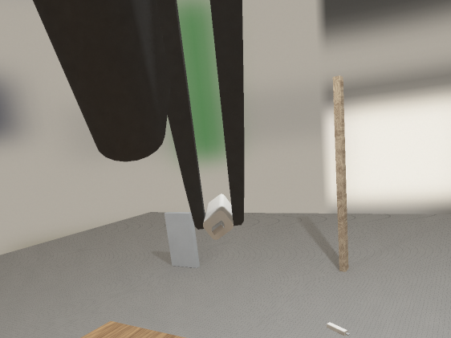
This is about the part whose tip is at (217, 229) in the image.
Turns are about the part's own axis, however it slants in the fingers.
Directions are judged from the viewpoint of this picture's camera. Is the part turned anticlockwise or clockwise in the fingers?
anticlockwise
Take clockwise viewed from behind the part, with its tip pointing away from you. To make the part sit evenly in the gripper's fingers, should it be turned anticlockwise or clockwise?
anticlockwise
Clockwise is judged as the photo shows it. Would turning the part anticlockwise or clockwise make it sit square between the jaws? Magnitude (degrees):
31 degrees clockwise
